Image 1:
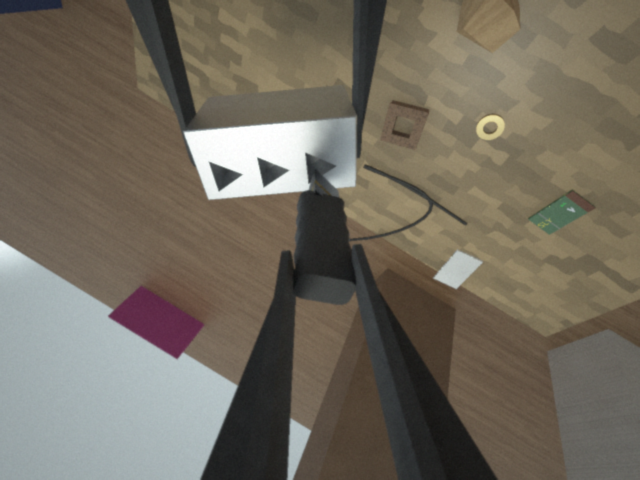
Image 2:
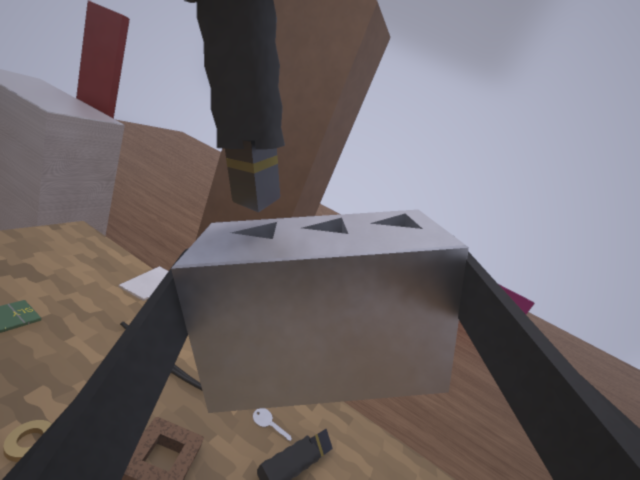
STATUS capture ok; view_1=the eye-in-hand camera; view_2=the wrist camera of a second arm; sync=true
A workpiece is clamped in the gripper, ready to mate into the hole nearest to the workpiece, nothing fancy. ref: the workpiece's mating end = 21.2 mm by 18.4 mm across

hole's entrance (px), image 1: [316, 167]
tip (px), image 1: [319, 185]
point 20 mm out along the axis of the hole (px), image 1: [318, 184]
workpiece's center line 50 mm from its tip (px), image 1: [322, 234]
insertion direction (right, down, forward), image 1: [-0.06, -0.65, 0.76]
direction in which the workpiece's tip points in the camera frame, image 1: [-0.02, -0.62, 0.78]
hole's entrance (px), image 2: [259, 230]
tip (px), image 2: [257, 204]
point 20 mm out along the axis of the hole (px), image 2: [253, 183]
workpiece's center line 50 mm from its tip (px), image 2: [243, 71]
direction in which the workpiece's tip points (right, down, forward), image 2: [0.02, 0.91, 0.40]
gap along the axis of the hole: 9.8 mm
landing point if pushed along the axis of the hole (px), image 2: [260, 225]
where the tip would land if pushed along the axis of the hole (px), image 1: [318, 177]
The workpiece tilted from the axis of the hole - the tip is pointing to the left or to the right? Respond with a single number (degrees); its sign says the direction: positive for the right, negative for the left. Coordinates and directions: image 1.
+2
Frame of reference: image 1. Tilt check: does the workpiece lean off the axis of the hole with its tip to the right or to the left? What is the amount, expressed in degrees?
right, 2 degrees
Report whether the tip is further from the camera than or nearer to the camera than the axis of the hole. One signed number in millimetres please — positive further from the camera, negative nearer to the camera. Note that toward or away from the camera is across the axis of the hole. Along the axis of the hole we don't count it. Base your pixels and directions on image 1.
+6.9
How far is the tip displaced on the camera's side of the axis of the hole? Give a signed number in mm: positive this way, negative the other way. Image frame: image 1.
-6.9
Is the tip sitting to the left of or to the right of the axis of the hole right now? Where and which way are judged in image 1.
right
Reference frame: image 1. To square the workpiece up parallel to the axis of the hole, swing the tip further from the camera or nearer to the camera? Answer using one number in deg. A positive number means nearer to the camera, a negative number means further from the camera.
+3
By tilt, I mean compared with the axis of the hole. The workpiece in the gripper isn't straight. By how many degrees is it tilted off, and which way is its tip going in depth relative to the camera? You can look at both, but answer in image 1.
3°, tip away from the camera
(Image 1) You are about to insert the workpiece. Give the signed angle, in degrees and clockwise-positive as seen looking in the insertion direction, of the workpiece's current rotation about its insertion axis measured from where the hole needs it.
+20°
